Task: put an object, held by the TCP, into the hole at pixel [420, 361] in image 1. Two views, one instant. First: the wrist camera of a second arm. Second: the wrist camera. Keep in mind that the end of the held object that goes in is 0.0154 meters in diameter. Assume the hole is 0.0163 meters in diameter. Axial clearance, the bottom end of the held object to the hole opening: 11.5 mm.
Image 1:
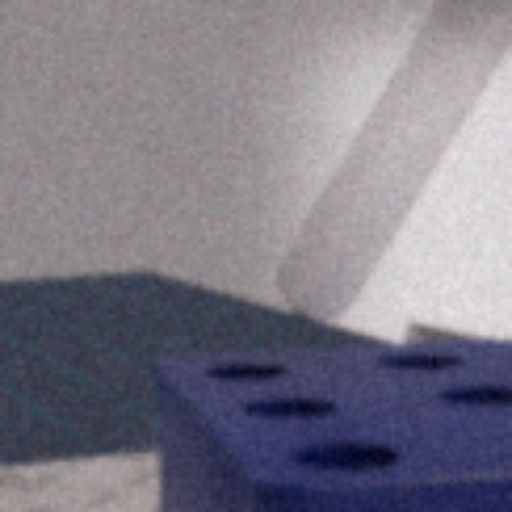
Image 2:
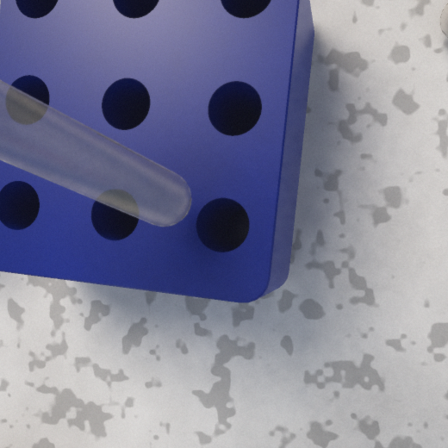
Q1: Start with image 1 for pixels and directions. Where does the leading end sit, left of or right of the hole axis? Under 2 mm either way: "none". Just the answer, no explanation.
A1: Left
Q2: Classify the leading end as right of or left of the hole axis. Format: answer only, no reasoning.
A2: Left
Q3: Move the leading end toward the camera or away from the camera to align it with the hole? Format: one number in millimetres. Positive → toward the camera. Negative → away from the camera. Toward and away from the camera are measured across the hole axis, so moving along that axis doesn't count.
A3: -10.5
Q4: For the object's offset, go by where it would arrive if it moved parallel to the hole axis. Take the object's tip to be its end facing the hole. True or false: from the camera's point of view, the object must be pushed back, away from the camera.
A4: True
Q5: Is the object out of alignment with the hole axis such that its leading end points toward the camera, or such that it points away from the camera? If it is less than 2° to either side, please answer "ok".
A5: Away
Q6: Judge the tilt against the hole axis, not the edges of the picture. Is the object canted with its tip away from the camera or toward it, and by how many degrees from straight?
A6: Tip away from the camera, 5°
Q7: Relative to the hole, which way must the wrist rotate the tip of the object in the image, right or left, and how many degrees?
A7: Right, 32 degrees
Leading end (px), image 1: (299, 312)
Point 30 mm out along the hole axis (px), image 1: (417, 209)
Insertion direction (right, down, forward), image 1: [0.03, 1.00, 0.06]
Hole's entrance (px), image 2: (114, 214)
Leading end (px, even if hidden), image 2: (182, 207)
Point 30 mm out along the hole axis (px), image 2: (70, 207)
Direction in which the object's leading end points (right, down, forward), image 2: [0.66, 0.27, 0.70]
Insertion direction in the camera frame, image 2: [0.26, 0.00, 0.97]
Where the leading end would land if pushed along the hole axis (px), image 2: (192, 210)
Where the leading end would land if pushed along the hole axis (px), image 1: (300, 372)
